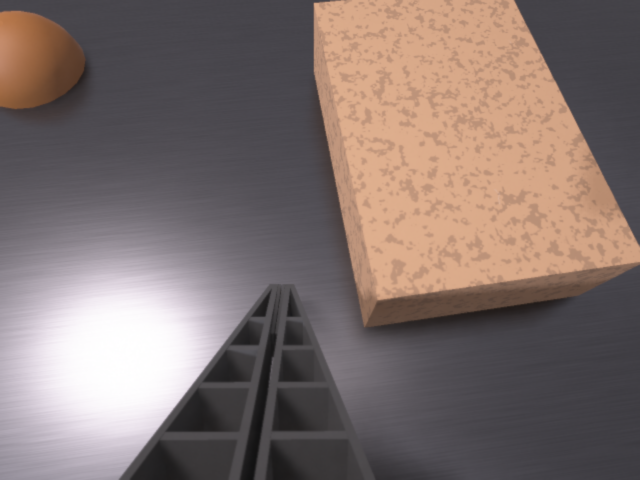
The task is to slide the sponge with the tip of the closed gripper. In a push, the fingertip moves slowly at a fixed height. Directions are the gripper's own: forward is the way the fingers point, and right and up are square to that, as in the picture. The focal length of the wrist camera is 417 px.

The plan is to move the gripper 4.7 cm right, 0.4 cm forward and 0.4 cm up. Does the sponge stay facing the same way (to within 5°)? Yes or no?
No

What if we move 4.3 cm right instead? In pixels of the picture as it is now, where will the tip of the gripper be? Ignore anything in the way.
(421, 294)
